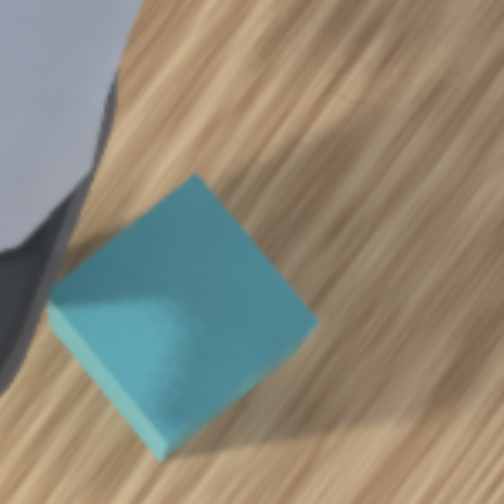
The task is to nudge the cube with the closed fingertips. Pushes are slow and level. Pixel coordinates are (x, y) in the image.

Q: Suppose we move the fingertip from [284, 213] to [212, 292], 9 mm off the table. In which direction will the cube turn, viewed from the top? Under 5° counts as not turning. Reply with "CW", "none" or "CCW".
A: none
